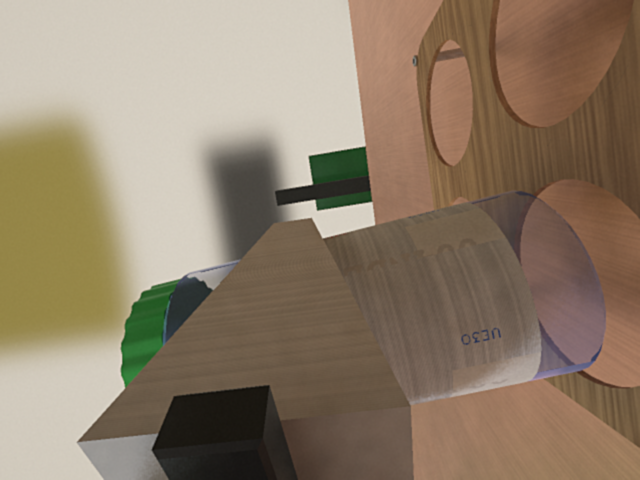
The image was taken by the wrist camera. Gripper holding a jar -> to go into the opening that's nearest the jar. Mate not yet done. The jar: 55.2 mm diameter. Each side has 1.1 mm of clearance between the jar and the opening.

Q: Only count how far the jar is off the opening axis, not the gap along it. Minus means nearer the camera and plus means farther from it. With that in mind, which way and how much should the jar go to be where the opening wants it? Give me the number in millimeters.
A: -7 mm

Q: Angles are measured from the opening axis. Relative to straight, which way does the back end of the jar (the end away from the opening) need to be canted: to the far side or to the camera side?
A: Camera side

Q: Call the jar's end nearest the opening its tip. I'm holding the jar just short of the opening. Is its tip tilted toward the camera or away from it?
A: Toward the camera.

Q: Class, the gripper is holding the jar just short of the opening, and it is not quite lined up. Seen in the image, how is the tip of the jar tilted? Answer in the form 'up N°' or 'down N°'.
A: up 5°

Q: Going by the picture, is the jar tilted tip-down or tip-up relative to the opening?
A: tip-up

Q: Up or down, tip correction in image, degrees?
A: Down 5°

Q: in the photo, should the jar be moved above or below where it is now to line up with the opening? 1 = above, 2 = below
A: 2

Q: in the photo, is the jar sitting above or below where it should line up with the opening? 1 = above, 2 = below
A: 1
